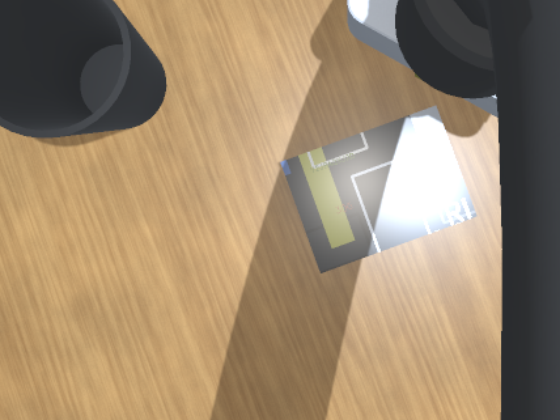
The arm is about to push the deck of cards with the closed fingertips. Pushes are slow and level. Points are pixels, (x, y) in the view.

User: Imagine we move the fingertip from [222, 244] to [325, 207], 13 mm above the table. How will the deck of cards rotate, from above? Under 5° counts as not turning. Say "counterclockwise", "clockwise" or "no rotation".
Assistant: no rotation

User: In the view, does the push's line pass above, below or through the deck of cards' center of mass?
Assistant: Through it

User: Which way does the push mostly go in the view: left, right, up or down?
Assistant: right
